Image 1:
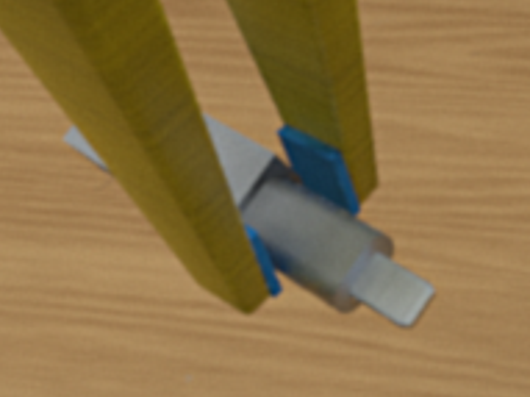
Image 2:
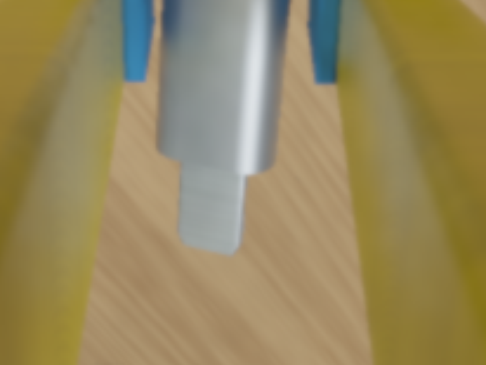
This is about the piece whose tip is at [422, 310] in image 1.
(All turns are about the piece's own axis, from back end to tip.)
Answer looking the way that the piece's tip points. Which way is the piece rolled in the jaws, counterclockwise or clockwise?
Clockwise
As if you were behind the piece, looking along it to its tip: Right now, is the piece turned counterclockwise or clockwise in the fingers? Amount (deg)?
Clockwise, 18°
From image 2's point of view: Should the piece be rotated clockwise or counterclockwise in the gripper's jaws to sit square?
Counterclockwise
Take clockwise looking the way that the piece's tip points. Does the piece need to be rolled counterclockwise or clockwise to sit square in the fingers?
Counterclockwise
